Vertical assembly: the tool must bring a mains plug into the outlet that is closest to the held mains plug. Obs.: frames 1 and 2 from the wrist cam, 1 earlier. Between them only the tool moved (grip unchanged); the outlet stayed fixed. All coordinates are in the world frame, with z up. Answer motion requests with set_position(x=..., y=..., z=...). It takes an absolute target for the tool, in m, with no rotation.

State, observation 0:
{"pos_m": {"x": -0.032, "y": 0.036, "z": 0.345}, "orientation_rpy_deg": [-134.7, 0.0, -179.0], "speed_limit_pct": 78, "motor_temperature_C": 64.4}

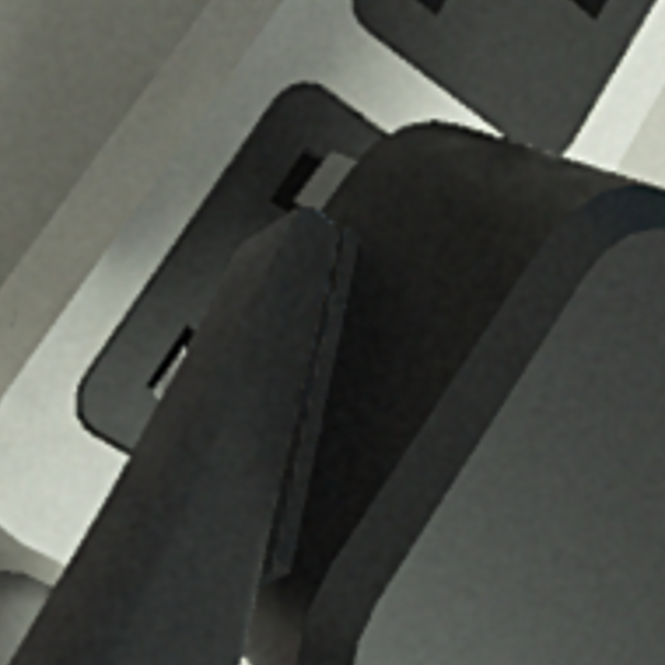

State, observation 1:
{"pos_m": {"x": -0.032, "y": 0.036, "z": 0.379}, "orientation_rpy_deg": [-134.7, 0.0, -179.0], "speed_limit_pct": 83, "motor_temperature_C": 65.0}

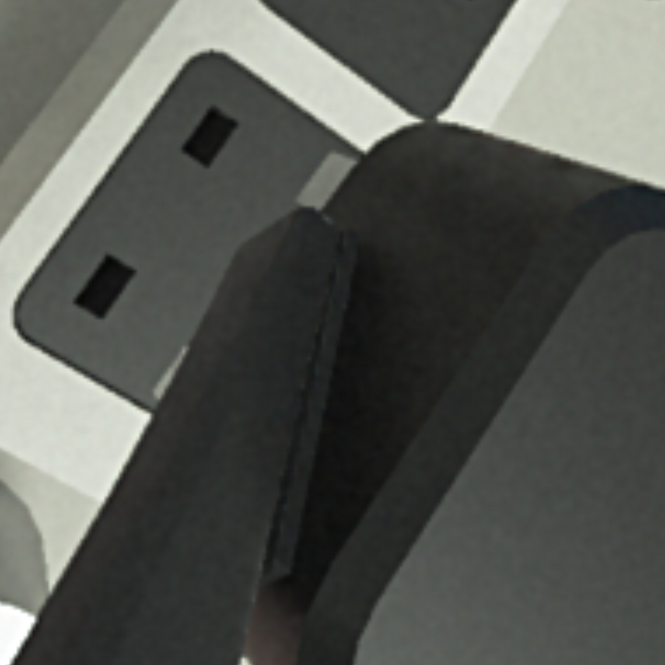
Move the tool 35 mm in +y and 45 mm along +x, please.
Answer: set_position(x=0.013, y=0.071, z=0.379)
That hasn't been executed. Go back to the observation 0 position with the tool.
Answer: set_position(x=-0.032, y=0.036, z=0.345)
